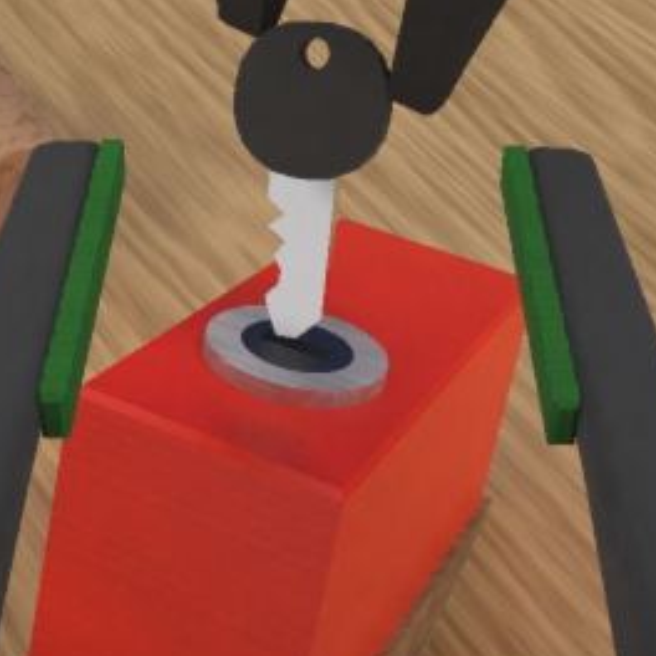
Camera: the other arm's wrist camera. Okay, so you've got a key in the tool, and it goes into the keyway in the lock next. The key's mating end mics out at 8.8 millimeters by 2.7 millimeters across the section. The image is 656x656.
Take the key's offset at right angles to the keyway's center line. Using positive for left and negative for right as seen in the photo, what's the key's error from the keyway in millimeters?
+1.4 mm
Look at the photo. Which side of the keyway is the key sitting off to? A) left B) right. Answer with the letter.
A
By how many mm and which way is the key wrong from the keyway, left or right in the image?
1.4 mm left
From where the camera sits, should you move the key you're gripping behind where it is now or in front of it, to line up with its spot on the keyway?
In front
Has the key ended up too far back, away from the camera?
Yes
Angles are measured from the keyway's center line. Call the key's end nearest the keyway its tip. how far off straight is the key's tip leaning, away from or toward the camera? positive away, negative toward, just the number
-11°
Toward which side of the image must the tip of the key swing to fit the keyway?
Left
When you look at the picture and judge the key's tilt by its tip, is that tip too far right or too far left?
The tip is too far right.
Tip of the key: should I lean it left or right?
Left.
